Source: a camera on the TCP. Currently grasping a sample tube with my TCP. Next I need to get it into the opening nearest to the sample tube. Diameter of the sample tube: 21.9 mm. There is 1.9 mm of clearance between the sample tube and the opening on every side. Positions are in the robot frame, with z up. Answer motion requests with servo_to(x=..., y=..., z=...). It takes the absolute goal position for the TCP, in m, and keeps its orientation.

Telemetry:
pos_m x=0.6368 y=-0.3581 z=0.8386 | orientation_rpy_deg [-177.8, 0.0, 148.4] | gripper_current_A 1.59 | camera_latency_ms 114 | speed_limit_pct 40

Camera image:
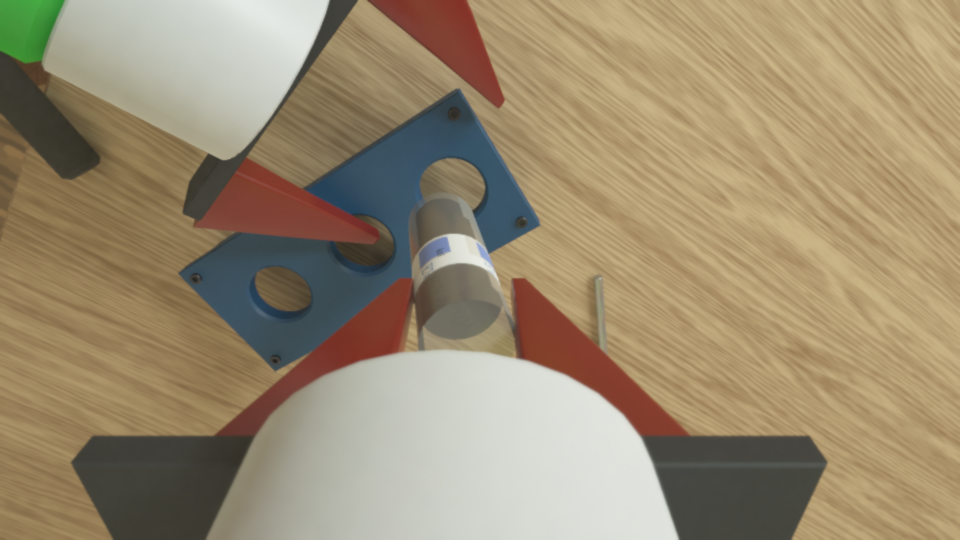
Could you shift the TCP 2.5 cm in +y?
servo_to(x=0.6368, y=-0.3331, z=0.8386)
